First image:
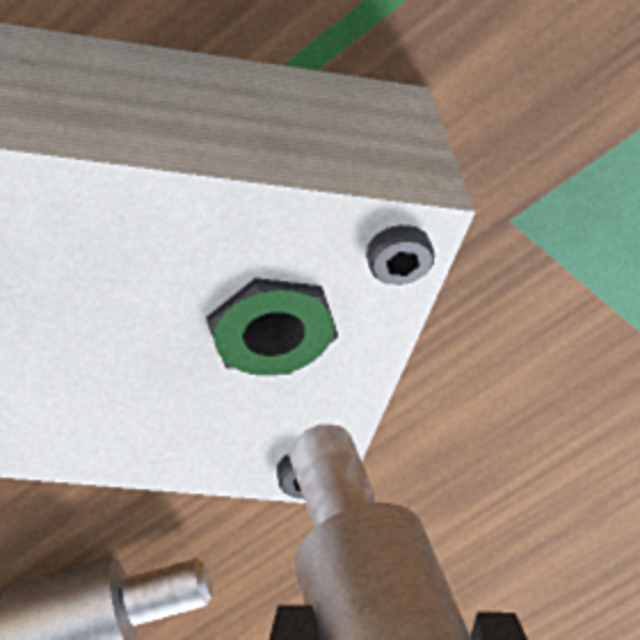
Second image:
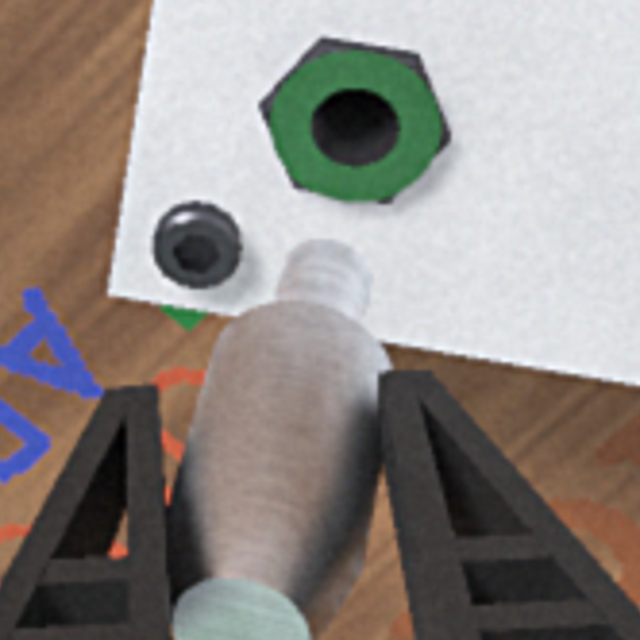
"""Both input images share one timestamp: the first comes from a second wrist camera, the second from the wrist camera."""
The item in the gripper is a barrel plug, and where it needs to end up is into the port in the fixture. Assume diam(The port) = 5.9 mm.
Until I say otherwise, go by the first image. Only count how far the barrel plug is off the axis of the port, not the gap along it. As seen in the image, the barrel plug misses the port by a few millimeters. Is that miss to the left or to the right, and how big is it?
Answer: To the right, 2.2 mm
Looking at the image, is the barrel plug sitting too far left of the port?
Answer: No
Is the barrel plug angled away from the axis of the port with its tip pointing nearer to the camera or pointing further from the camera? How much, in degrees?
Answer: further, 1°
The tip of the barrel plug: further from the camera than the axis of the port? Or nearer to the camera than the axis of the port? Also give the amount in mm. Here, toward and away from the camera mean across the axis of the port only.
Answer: nearer, 1.8 mm
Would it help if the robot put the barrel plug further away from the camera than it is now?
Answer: Yes
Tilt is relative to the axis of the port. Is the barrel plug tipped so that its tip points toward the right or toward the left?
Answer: Its tip points toward the left.
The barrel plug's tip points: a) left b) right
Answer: a
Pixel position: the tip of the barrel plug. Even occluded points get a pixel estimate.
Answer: (318, 440)
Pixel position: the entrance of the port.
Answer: (274, 334)
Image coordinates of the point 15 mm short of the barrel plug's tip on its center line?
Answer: (376, 595)
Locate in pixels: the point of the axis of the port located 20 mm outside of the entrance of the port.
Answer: (306, 520)
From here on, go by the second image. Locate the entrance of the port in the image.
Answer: (355, 127)
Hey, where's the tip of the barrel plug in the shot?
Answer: (328, 268)
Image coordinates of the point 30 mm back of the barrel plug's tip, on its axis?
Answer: (246, 610)
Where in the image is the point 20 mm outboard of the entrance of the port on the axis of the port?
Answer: (356, 290)
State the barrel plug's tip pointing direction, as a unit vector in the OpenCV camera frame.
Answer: [0.24, -0.40, 0.89]
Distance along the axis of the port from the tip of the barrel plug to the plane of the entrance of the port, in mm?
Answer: 14.0 mm
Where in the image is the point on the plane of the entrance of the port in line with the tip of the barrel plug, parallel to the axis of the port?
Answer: (329, 157)
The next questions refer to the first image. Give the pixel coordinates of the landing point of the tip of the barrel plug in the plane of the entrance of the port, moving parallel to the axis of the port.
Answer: (294, 316)
